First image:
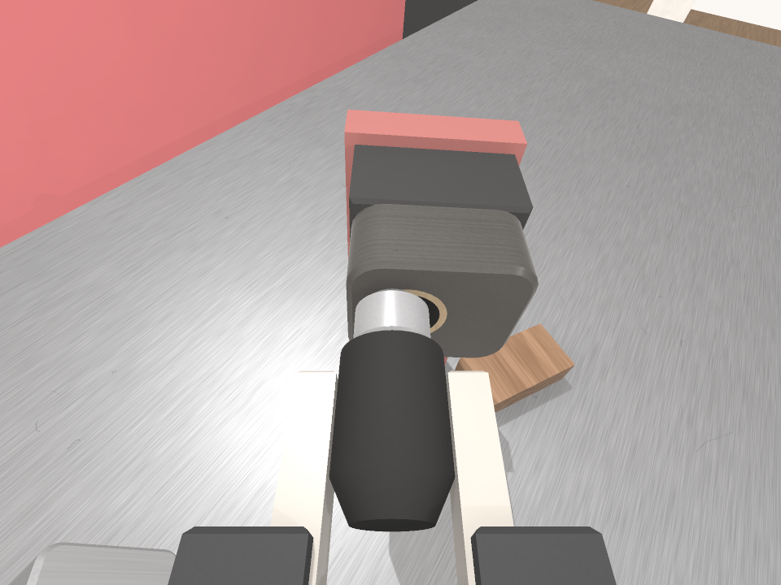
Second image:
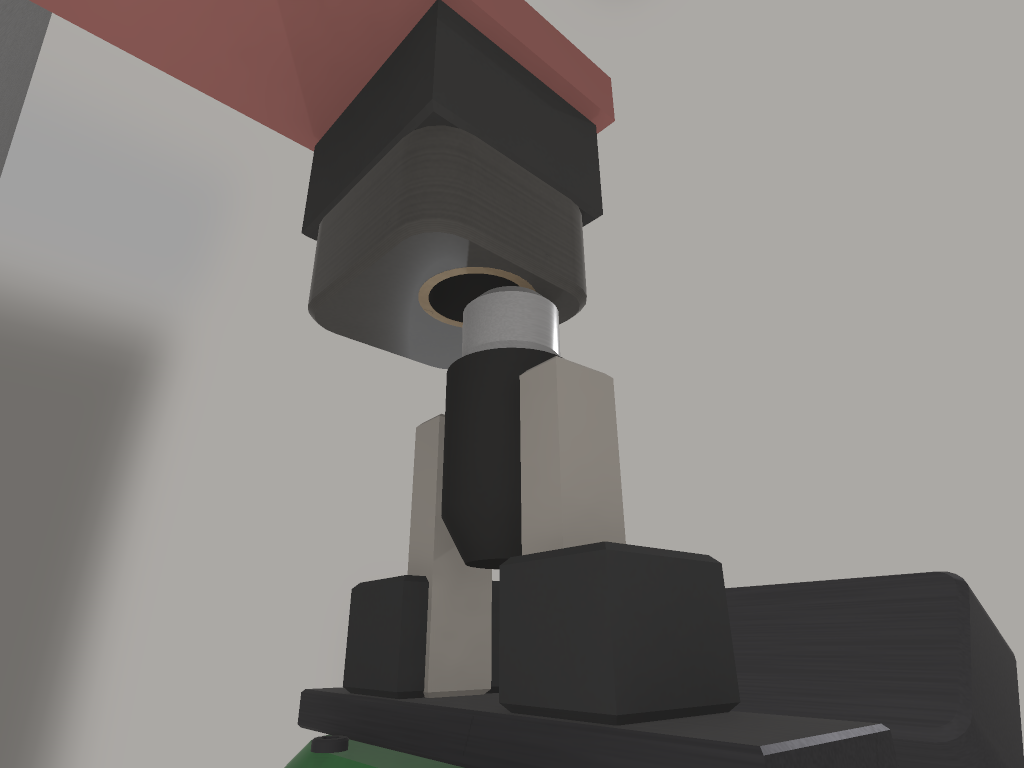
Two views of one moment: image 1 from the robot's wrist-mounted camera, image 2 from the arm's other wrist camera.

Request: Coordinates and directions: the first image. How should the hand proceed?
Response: Shift the held part 3 mm to the right and 5 mm further from the camera. Then push it straight in.
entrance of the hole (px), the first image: (403, 316)
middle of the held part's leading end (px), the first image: (392, 304)
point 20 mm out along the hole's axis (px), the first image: (405, 394)
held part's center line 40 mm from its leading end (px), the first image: (392, 494)
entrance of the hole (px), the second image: (478, 300)
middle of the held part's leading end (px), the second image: (510, 303)
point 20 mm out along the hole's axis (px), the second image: (476, 406)
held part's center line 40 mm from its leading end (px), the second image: (512, 533)
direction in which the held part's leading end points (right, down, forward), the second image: [-0.01, -0.92, 0.39]
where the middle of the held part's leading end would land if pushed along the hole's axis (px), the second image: (510, 303)
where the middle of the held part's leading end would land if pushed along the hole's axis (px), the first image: (392, 303)
